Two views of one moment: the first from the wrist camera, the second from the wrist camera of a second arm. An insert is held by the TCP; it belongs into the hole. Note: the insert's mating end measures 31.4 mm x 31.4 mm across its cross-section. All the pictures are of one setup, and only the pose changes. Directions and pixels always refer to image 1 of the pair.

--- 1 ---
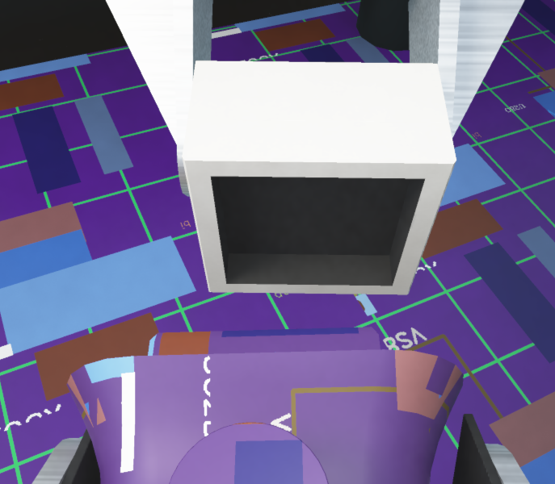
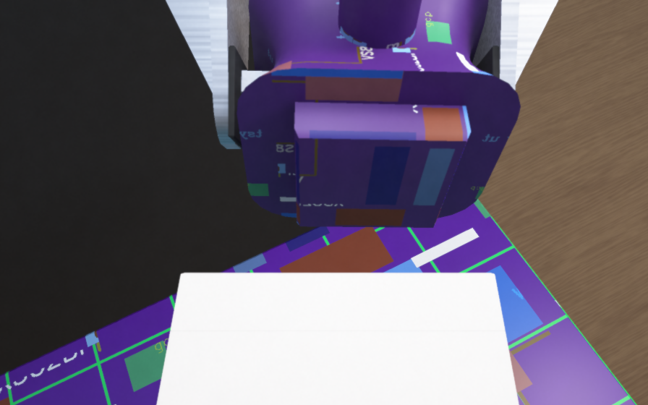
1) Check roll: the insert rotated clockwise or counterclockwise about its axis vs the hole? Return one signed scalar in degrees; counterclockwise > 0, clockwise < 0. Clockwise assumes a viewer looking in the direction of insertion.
3
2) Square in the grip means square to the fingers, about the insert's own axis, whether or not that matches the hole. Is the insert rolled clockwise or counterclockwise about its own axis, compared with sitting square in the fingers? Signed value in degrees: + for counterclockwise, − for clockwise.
3
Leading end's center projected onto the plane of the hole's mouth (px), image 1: (274, 226)
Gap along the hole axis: 29 mm

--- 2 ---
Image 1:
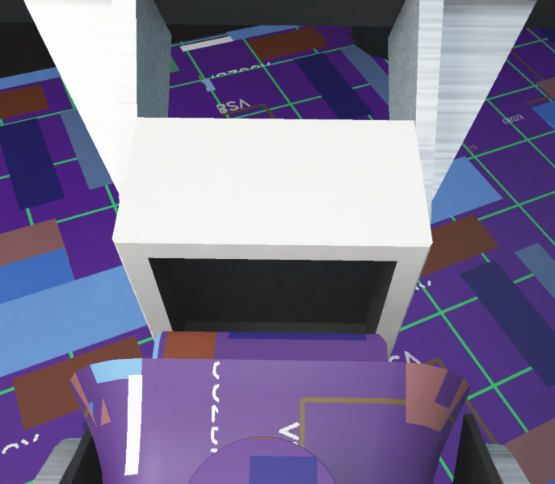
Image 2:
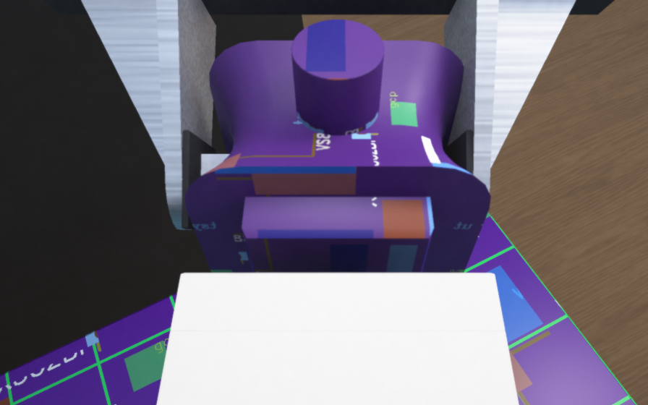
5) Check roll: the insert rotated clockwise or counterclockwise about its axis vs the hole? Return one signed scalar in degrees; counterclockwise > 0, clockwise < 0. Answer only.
0
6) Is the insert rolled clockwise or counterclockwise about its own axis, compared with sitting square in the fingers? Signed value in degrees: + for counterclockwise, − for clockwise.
0
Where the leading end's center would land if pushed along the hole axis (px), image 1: (273, 316)
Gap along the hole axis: 10 mm

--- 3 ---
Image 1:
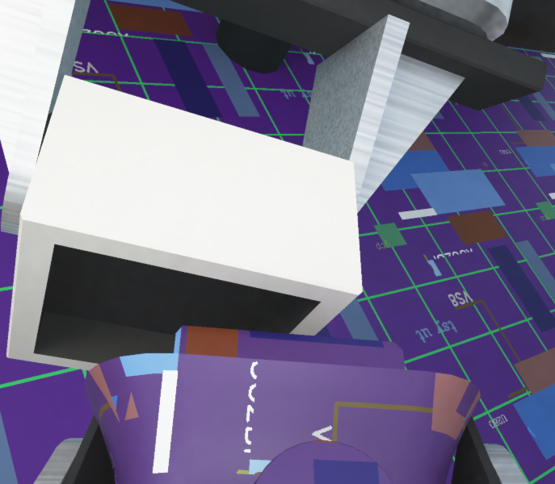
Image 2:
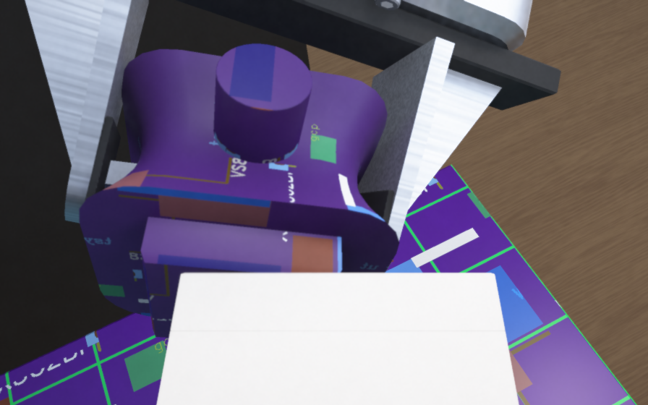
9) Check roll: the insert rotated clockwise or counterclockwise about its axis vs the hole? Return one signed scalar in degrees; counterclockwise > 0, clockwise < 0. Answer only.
12
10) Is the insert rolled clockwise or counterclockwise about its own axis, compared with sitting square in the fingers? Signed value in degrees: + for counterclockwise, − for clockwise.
-10
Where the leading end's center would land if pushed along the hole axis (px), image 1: (273, 349)
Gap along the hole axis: 4 mm

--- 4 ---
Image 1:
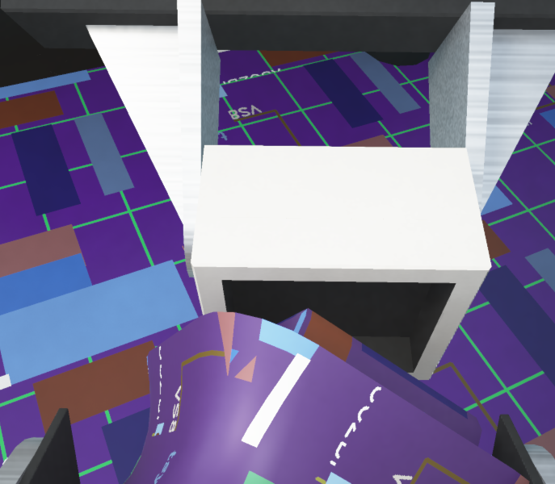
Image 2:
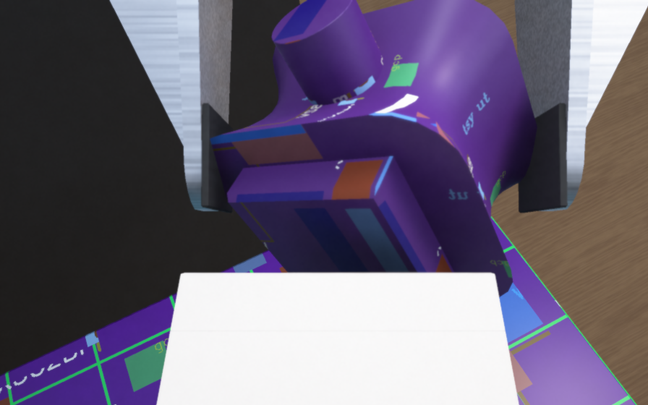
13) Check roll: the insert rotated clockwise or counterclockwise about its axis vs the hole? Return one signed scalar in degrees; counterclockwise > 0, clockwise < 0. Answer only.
-29
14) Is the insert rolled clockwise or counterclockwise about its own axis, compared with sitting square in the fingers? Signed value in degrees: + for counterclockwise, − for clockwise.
-28
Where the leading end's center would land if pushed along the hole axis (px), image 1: (336, 315)
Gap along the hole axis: 11 mm

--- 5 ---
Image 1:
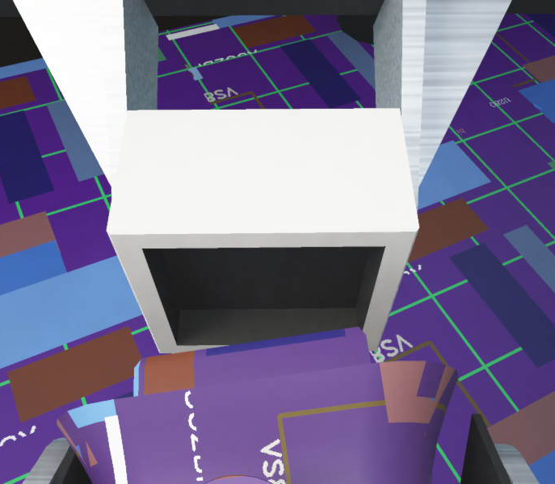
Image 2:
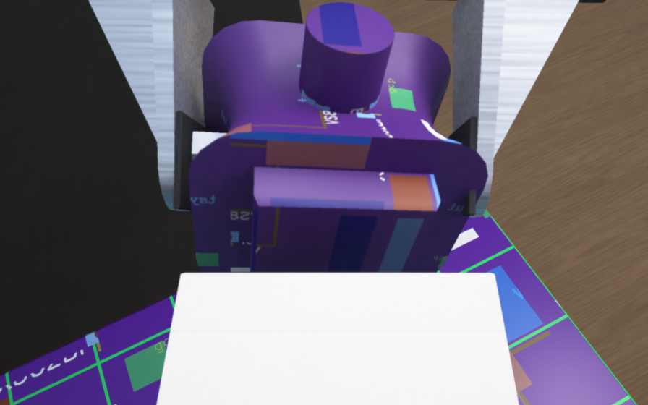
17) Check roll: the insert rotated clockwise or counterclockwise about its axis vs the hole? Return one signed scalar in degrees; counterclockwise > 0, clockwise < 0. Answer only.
9
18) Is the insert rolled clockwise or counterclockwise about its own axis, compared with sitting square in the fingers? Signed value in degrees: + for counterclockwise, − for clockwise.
8
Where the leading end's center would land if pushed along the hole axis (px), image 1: (267, 297)
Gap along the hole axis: 13 mm

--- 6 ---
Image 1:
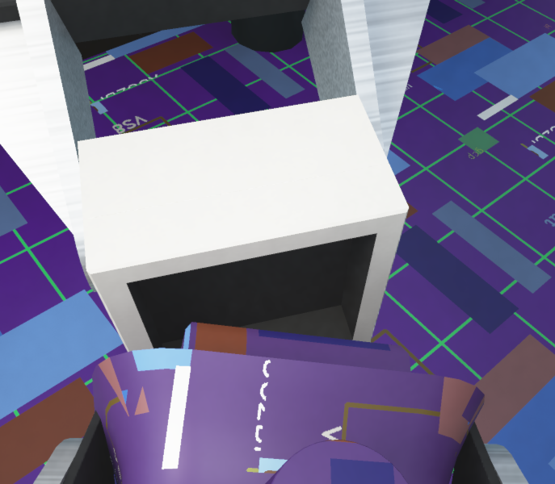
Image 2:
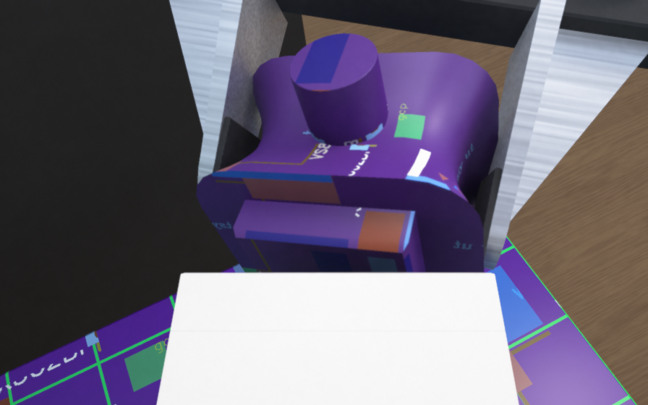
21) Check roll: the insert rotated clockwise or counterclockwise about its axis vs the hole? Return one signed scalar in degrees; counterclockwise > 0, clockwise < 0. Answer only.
-13
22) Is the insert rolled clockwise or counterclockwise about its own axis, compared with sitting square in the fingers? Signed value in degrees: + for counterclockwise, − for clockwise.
-13
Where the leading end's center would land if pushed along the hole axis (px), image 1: (263, 321)
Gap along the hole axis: 9 mm
